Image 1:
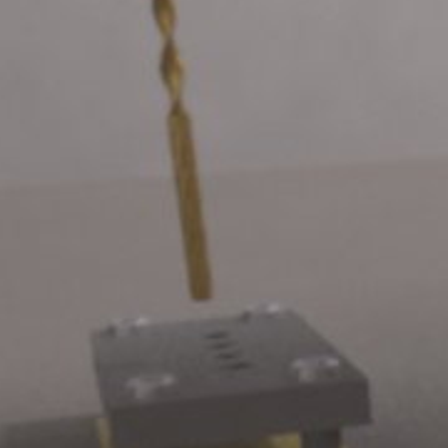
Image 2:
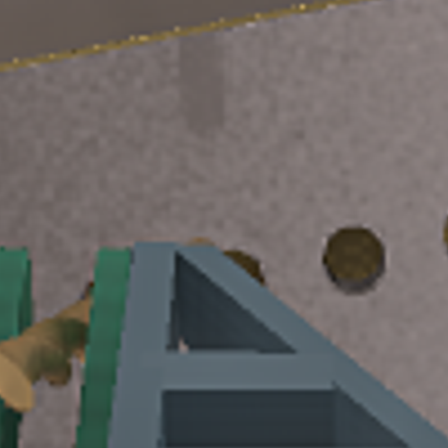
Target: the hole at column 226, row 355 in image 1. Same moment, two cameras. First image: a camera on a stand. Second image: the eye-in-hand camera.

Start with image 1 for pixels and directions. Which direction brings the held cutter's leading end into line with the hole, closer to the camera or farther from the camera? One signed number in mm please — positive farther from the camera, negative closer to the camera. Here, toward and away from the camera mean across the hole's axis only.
1.7
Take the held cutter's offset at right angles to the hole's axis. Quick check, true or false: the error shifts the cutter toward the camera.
True
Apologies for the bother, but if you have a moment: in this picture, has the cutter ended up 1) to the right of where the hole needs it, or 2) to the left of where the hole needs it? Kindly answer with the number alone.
2
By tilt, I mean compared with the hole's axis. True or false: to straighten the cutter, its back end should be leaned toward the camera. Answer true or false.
false
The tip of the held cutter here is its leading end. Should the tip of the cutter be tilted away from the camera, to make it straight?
No
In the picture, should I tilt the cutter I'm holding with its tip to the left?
Yes
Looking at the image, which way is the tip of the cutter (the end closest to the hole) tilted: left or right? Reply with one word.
right
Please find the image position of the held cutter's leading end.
(202, 299)
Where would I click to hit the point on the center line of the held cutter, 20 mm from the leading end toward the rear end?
(182, 149)
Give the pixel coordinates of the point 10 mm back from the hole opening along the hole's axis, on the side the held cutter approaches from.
(220, 281)
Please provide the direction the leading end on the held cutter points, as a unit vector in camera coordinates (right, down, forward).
[0.08, 0.96, 0.26]
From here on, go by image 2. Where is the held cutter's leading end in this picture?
(200, 262)
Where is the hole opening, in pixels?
(232, 283)
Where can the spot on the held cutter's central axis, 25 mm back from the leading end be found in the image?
(132, 304)
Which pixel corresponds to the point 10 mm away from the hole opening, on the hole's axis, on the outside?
(228, 304)
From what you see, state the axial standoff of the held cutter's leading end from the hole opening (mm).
8.1
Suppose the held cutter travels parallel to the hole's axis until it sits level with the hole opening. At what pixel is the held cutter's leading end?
(205, 247)
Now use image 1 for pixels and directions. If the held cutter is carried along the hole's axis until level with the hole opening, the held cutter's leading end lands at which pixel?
(207, 359)
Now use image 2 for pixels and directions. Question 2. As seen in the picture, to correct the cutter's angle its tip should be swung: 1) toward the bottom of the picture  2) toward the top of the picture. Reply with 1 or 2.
2
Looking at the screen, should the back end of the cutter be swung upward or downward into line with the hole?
downward
